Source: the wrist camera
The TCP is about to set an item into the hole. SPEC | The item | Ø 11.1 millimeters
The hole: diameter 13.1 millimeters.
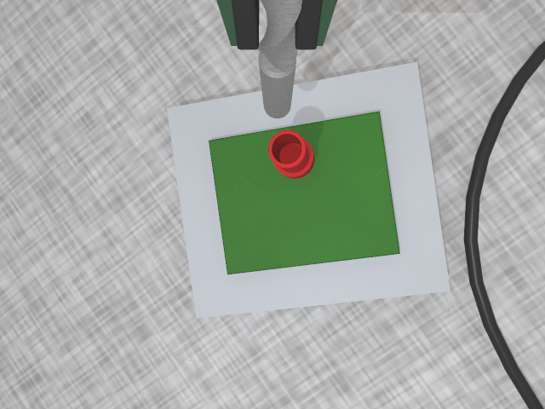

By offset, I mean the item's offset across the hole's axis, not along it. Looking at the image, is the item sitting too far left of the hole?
Yes

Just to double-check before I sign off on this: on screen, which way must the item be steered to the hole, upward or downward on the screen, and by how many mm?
Downward, 17 mm

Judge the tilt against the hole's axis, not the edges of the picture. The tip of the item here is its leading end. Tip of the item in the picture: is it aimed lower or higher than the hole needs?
lower

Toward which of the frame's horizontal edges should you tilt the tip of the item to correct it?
Toward the top edge

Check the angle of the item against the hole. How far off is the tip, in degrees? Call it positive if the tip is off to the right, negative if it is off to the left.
-8°

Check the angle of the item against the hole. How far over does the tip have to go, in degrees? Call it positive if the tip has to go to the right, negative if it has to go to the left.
+8°

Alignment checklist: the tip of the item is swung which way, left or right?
left
